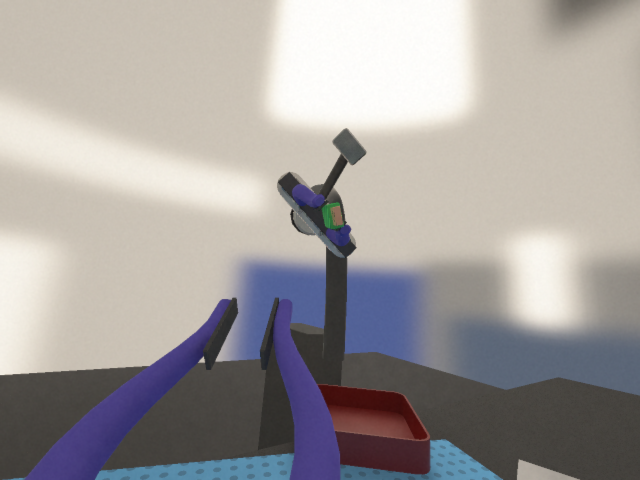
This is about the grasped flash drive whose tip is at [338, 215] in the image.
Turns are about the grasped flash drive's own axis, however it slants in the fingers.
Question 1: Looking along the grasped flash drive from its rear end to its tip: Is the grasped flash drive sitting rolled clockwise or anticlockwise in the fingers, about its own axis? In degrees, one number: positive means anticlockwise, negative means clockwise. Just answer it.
30
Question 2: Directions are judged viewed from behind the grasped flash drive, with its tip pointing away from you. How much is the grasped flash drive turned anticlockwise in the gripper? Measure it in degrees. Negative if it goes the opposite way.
30
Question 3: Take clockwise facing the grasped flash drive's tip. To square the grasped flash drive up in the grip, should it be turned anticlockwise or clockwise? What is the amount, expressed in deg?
30 deg anticlockwise
